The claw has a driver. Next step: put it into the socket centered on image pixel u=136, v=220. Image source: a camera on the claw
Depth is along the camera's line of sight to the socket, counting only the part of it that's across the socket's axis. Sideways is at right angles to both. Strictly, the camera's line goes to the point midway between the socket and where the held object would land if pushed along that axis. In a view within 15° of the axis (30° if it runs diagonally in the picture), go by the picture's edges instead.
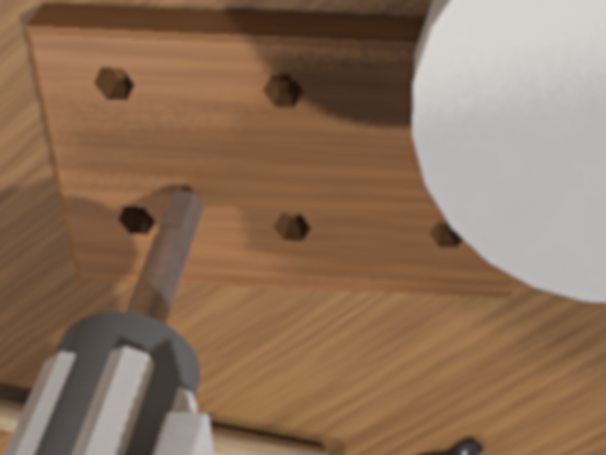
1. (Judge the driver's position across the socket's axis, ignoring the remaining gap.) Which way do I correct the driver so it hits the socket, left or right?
left
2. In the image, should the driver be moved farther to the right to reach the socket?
No
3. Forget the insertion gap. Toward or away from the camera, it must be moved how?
Away from the camera
